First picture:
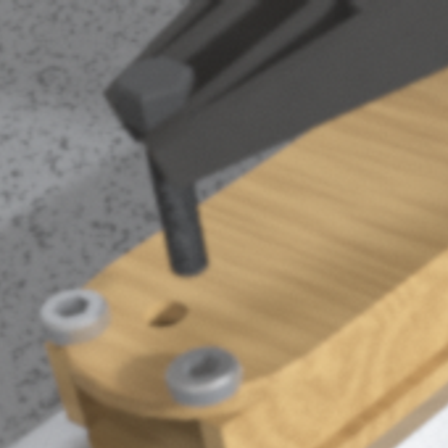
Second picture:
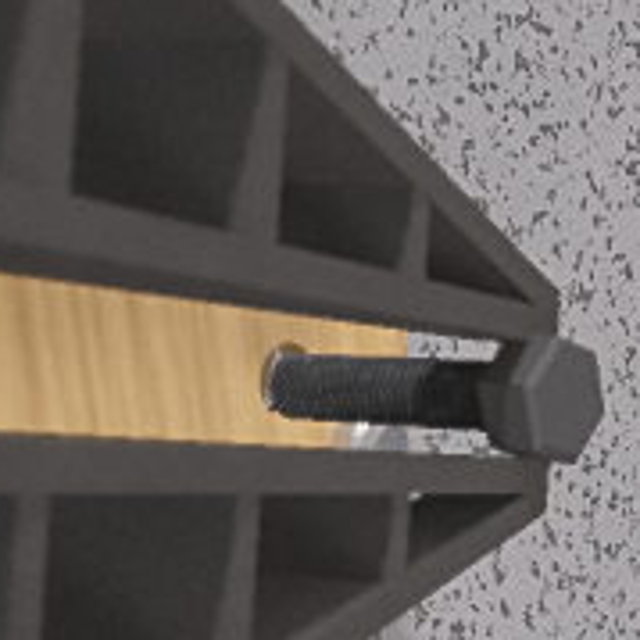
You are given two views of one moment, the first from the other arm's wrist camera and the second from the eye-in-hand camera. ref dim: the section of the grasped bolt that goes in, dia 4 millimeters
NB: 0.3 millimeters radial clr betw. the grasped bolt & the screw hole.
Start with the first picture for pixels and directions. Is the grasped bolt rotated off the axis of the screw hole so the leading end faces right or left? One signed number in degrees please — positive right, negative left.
-1

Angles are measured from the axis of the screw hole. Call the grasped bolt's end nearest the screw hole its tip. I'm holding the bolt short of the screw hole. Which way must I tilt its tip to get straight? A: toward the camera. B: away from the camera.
A

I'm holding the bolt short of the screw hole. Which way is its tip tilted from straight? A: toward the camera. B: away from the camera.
B

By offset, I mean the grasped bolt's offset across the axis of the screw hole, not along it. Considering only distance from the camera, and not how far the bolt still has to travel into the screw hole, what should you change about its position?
Move it closer to the camera

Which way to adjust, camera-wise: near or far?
Near.

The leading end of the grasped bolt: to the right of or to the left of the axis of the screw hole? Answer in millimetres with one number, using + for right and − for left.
+3.3

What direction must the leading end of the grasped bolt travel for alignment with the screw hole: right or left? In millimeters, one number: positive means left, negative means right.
+3.3
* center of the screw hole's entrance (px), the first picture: (165, 313)
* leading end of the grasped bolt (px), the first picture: (189, 266)
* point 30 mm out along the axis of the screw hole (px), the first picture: (95, 22)
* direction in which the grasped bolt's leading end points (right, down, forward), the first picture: [0.10, 0.66, 0.74]
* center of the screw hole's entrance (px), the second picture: (286, 379)
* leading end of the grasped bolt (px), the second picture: (290, 386)
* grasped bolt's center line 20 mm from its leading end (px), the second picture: (561, 399)
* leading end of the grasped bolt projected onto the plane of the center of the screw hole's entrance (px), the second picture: (244, 378)
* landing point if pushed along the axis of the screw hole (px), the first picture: (197, 300)

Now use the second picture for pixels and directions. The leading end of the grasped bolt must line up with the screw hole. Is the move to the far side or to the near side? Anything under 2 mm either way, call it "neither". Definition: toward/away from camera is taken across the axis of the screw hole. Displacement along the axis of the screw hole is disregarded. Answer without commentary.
far side

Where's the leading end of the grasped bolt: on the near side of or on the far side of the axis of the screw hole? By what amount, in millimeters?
near side, 3.5 mm

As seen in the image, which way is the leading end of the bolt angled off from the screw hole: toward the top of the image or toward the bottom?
bottom

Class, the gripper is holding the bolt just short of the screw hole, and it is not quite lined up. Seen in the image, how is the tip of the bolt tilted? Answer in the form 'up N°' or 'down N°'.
down 4°
